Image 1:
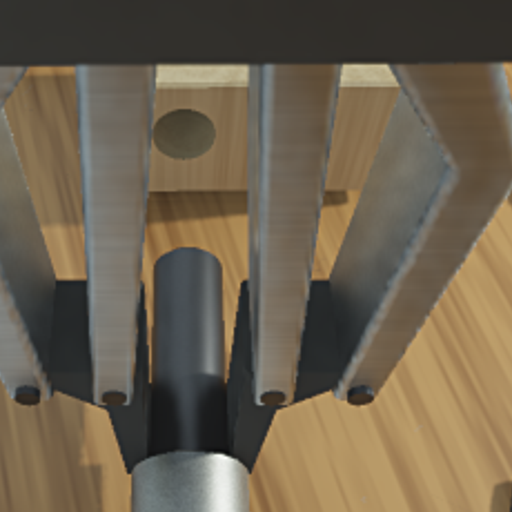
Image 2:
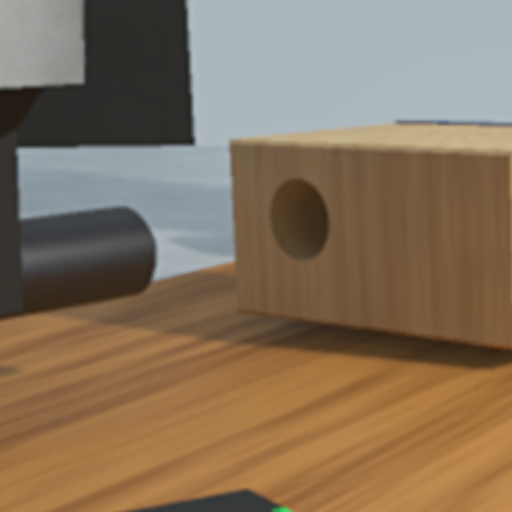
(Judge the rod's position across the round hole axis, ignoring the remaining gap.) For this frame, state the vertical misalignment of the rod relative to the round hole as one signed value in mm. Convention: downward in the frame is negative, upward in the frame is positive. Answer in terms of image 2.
-1.0 mm
